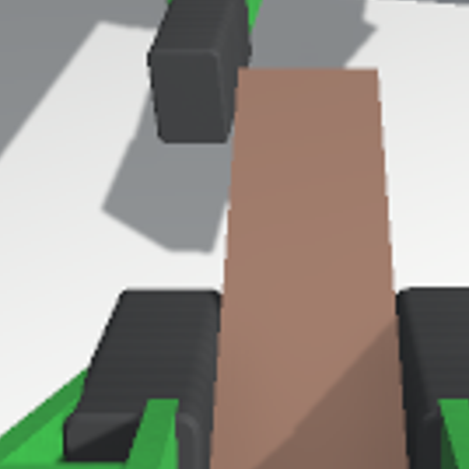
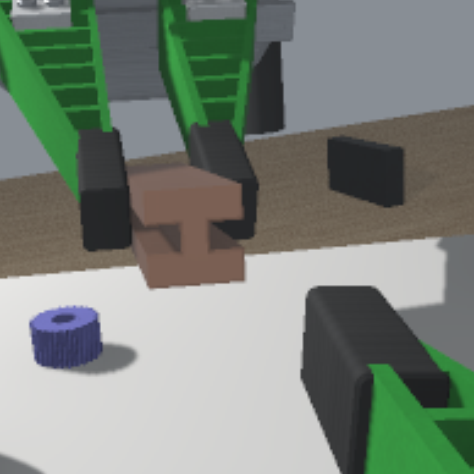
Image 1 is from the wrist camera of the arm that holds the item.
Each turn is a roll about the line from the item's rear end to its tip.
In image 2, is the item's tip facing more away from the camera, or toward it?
Toward

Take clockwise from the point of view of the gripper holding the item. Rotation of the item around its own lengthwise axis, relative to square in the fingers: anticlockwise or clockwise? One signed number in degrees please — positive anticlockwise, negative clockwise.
0
